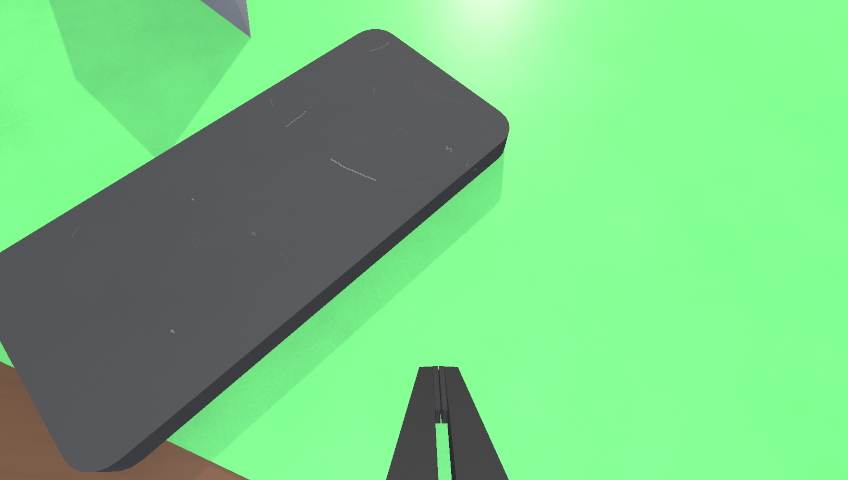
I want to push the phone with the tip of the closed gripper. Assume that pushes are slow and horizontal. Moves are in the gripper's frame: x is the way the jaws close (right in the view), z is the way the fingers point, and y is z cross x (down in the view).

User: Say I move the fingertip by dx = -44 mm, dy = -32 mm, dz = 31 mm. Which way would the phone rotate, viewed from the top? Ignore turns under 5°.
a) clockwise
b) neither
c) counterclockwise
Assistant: b

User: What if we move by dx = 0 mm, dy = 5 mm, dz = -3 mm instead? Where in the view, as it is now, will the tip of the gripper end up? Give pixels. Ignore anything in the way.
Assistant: (438, 395)

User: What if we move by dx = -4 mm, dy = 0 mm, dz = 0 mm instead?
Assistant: (422, 372)

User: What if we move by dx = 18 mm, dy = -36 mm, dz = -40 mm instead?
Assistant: (561, 316)

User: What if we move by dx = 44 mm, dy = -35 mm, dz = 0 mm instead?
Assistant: (616, 248)
